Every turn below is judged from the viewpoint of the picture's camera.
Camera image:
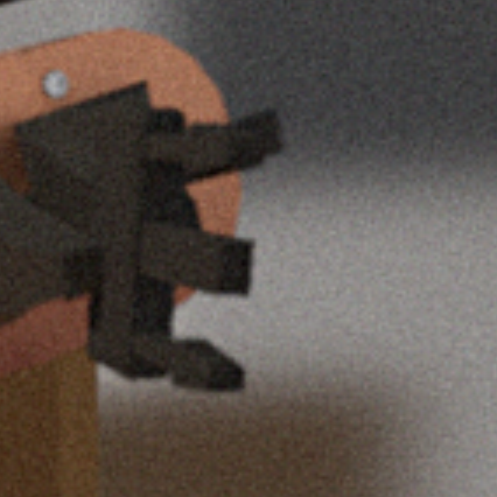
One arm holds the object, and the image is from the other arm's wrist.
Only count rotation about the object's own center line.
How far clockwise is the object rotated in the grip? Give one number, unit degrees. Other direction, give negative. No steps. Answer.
20
